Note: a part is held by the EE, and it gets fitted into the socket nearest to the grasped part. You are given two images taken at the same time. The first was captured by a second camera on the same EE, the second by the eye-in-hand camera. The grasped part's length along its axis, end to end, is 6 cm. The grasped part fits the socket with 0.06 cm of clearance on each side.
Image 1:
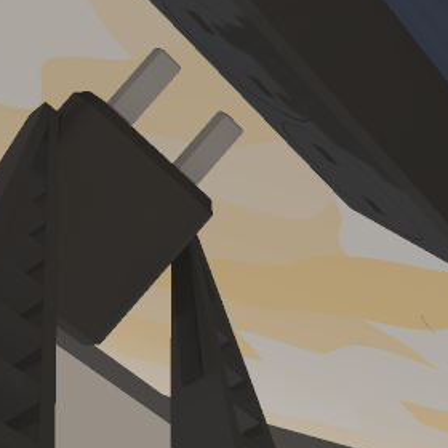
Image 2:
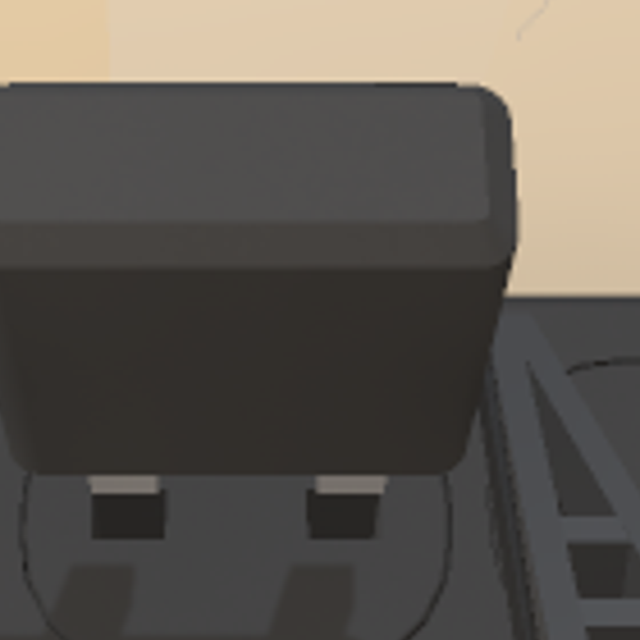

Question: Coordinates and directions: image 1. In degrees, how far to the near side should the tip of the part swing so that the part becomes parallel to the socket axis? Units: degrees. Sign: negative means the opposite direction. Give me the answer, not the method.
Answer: 0
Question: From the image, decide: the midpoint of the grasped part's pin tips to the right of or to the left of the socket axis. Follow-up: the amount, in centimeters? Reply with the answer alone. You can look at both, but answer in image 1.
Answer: 0.01 cm left
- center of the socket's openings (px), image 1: x=232, y=55
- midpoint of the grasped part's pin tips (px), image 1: x=201, y=89
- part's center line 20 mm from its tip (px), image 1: x=142, y=157
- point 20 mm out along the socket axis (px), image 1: x=172, y=123
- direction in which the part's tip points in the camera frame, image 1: [0.66, -0.75, 0.02]
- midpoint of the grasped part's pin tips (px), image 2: x=237, y=476
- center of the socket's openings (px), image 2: x=236, y=514
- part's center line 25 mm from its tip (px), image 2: x=237, y=365
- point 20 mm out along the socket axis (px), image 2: x=236, y=435
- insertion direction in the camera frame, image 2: [0.00, 0.48, 0.88]
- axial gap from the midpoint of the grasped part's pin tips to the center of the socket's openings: 1.01 cm
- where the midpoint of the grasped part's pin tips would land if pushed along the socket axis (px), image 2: x=237, y=514
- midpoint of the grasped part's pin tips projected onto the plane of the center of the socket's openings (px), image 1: x=231, y=55
